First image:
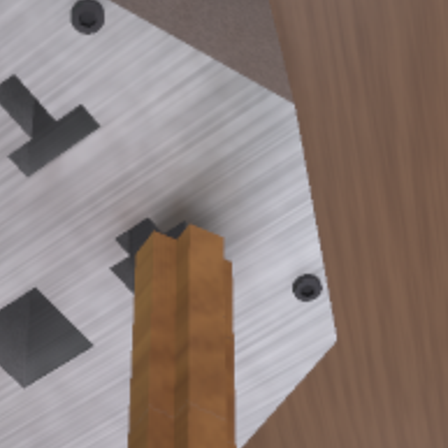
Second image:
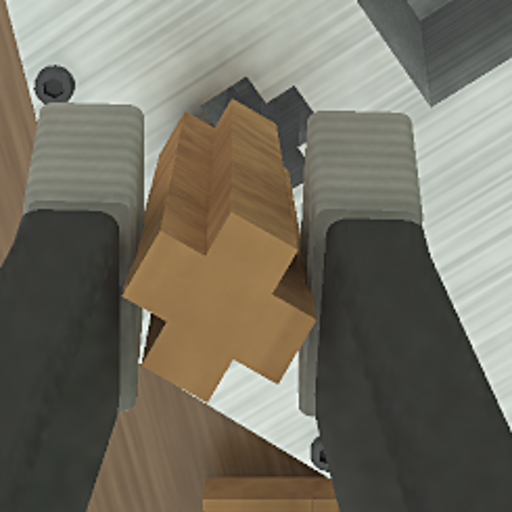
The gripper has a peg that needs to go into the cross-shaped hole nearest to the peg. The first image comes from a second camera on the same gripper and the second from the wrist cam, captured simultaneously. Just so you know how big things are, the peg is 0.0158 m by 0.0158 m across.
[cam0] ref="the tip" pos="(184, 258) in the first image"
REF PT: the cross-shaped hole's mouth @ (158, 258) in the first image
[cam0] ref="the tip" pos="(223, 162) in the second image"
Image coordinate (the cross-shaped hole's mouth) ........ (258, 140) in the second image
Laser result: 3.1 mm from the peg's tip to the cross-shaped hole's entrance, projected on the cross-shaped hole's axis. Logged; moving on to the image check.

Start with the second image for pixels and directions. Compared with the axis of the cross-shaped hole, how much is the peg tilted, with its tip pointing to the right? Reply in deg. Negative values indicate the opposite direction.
-2

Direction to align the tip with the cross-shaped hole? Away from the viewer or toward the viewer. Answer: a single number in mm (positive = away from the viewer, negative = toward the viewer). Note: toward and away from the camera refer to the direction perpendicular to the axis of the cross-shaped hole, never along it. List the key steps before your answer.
The second image: tip at (223, 162), cross-shaped hole at (258, 140)
The first image: tip at (184, 258), cross-shaped hole at (158, 258)
Let g be the gap along the axis, d the offset away from the second image's camera, and s the offset to the right in the second image
s ≈ -4.1 mm
In the second image it looks 3.5 mm out along the axis: 0.35 g + 0.94 d + 0.02 s = 3.5
In the first image it looks 0.2 mm out along the axis: 0.57 g - 0.81 d - 0.14 s = 0.2
Solving: g = 3.1 mm, d = 2.7 mm
Answer: -2.7

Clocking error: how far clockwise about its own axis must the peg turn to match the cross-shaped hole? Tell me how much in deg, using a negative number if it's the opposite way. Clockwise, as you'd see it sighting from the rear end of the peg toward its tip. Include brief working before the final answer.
Across its tip, its midline runs from (172, 132) to (275, 192)
Matched to the cross-shaped hole, that would run from (189, 113) to (257, 211)
So it's rolled about 25° anticlockwise
Answer: 25

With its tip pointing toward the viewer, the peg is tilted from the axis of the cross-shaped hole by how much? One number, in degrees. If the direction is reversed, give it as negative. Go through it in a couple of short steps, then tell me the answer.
Tip at (223, 162)
50 mm back along its center line: (221, 233)
If it were straight, that would be at (194, 328)
The difference has a component of 93.1 px toward the viewer
At about 8.57 px/mm, that's 93.1 / 8.57 = 10.9 mm
Its rear end leans asin(10.9 / 50) = 13° that way, so its tip points away from the viewer
Answer: -13

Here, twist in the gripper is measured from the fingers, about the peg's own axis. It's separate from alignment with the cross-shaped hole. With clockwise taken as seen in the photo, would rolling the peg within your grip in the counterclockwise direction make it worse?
No

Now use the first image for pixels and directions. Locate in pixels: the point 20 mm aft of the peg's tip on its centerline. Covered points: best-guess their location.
(183, 345)

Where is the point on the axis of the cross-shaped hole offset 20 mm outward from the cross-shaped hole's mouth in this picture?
(162, 327)

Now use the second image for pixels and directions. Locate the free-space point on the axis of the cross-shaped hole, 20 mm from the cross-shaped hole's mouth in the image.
(251, 196)

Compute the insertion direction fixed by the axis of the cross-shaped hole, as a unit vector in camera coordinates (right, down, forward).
[0.06, -0.31, 0.95]

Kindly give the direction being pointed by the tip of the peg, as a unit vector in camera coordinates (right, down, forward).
[0.00, -0.10, 1.00]

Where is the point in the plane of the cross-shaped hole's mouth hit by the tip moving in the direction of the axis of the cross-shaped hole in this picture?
(225, 154)

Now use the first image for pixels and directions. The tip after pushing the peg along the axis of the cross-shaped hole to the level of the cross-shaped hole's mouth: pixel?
(183, 248)

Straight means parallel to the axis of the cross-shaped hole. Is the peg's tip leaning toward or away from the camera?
It's leaning toward the camera.
